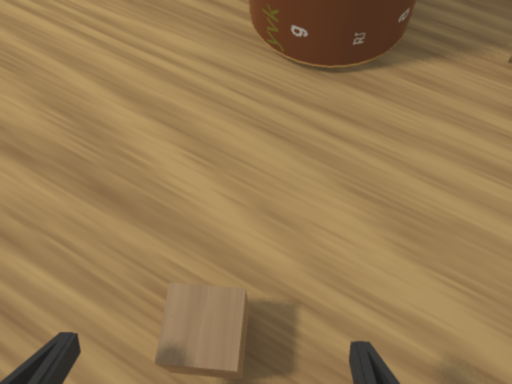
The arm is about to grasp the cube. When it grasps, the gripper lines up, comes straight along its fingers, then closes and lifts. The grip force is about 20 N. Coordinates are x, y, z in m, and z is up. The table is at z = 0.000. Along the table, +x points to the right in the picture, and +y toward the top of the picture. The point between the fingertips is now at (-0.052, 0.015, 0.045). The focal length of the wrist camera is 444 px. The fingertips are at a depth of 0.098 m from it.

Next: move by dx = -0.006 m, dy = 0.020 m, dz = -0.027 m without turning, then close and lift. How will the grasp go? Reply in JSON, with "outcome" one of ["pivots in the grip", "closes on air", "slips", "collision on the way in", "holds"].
{"outcome": "holds"}

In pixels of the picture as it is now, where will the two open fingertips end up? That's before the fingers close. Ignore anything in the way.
(107, 287) and (307, 293)

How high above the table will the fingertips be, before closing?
0.018 m

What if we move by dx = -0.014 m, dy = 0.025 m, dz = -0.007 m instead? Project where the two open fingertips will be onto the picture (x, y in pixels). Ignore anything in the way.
(56, 250) and (282, 255)
